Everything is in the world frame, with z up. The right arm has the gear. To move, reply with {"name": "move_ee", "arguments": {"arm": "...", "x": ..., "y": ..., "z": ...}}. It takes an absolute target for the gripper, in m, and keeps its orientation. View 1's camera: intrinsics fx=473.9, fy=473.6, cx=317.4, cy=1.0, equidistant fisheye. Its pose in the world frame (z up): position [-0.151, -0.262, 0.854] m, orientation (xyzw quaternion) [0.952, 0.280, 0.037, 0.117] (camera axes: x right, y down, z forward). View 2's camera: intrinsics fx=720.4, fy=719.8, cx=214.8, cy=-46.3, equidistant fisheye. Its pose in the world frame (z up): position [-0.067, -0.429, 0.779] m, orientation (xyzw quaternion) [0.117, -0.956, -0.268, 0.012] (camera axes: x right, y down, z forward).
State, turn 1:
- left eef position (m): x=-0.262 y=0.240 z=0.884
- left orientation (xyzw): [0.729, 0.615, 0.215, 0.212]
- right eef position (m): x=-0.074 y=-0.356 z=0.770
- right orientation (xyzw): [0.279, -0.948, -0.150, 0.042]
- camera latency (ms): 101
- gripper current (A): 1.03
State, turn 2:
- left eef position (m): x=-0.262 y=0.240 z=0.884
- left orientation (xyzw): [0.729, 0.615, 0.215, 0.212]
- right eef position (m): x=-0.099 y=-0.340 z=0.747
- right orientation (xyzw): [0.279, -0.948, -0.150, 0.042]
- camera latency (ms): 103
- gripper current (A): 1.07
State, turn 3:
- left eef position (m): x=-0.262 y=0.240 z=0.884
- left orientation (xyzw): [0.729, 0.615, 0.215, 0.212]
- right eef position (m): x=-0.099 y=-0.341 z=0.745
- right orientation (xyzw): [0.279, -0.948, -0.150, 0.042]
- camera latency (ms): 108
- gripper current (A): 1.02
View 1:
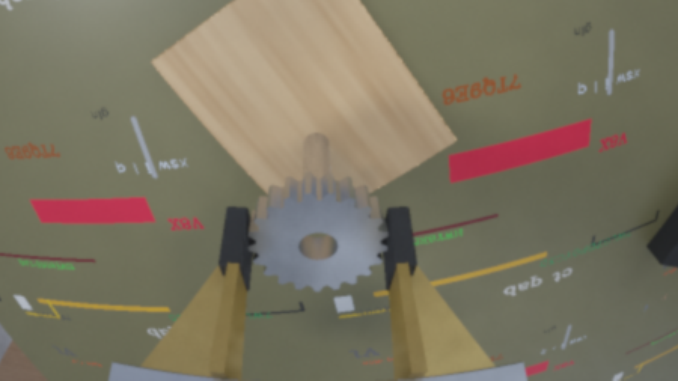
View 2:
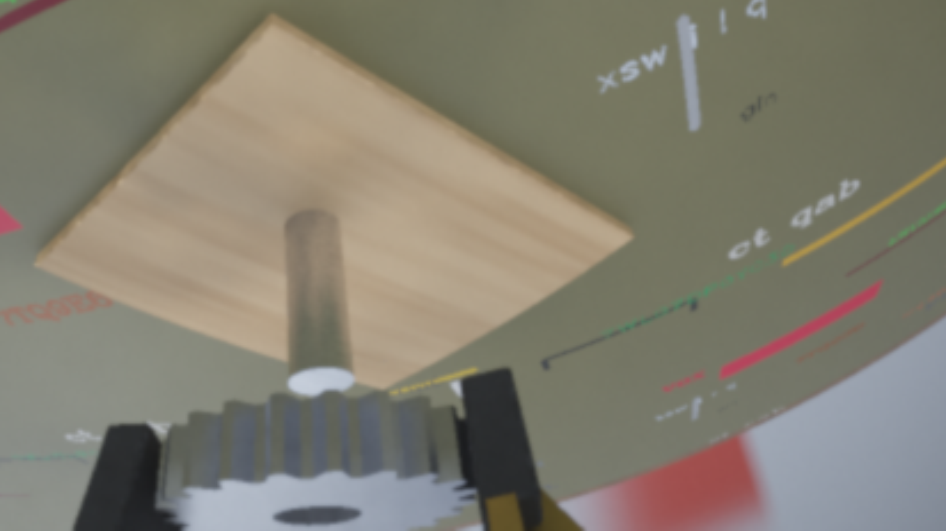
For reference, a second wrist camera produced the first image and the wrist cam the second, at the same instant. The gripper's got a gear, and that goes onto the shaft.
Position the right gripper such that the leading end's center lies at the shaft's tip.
{"name": "move_ee", "arguments": {"arm": "right", "x": -0.101, "y": -0.338, "z": 0.733}}
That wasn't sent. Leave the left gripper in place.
{"name": "move_ee", "arguments": {"arm": "left", "x": -0.262, "y": 0.240, "z": 0.884}}
